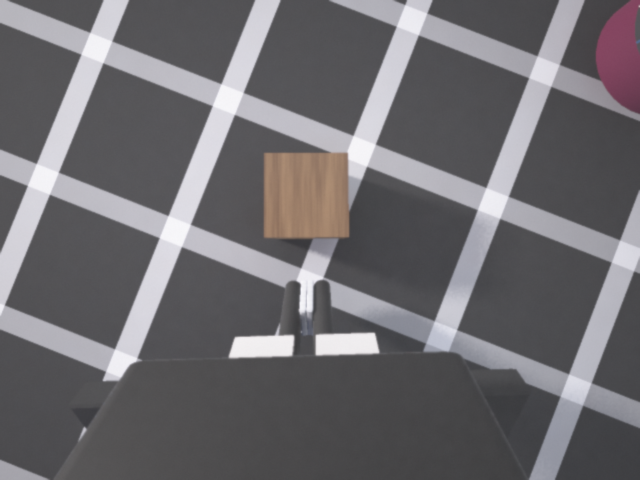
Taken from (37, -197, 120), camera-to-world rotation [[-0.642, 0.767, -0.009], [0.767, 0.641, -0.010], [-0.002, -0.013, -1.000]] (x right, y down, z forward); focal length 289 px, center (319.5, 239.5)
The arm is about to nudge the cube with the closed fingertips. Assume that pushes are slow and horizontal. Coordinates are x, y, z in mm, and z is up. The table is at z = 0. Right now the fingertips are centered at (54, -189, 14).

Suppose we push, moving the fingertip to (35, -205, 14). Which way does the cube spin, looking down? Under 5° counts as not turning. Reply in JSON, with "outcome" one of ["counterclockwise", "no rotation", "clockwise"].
{"outcome": "no rotation"}

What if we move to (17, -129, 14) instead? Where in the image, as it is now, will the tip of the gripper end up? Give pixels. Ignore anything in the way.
(497, 319)
